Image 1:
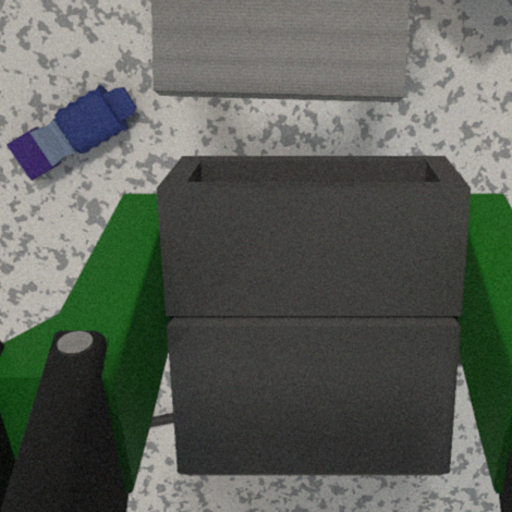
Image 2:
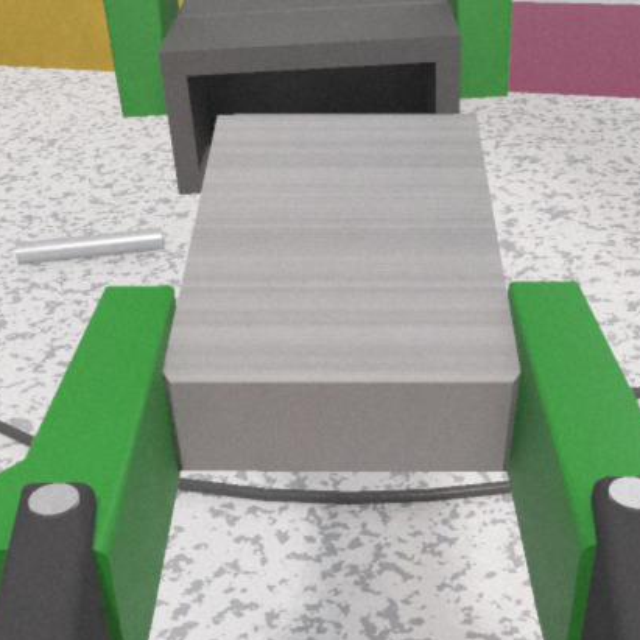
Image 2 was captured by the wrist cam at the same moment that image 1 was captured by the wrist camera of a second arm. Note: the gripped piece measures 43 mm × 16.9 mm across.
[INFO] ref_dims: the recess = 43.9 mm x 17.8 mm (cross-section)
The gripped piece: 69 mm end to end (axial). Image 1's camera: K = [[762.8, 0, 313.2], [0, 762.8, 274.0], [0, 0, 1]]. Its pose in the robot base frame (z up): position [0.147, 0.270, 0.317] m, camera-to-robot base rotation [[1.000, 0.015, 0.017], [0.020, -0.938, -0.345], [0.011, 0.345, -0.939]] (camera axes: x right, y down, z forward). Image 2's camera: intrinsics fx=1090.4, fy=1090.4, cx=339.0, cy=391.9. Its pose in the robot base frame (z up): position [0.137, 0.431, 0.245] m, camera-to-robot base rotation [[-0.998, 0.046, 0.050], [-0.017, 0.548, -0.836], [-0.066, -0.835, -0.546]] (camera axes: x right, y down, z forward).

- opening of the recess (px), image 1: [313, 170]
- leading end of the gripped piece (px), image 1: [282, 99]
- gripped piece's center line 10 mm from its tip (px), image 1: [283, 41]
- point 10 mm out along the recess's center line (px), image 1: [313, 115]
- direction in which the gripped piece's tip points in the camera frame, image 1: [-0.03, 0.98, 0.22]
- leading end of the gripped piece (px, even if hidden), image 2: [347, 157]
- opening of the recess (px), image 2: [314, 118]
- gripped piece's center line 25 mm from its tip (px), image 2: [345, 237]
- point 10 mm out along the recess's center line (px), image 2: [313, 137]
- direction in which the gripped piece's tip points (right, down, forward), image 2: [0.02, -0.66, 0.76]
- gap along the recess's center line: 12.5 mm
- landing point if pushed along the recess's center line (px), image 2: [346, 132]
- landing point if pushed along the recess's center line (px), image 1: [283, 167]

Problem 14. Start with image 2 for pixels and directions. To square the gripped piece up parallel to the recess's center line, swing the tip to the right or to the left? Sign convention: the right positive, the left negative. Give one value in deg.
-1

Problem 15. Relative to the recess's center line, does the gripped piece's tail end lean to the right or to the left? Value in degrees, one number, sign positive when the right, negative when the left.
-1

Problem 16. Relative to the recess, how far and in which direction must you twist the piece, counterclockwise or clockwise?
Twist it 3° counterclockwise.

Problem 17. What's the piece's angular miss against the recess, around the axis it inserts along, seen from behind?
3 degrees clockwise

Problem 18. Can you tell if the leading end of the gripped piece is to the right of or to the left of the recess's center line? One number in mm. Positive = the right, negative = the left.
5.9

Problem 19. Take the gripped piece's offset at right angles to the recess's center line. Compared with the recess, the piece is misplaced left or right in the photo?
Right

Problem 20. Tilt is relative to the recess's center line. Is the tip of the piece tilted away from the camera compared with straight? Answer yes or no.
no

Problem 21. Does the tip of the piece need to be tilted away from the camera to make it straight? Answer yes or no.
yes

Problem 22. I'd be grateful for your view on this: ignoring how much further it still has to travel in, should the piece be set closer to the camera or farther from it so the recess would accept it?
closer

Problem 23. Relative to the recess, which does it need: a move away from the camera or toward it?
toward

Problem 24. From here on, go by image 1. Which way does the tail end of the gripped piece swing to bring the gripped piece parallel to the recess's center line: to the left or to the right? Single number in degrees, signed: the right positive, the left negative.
-2

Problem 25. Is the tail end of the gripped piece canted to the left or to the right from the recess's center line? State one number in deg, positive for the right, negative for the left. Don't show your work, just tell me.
2
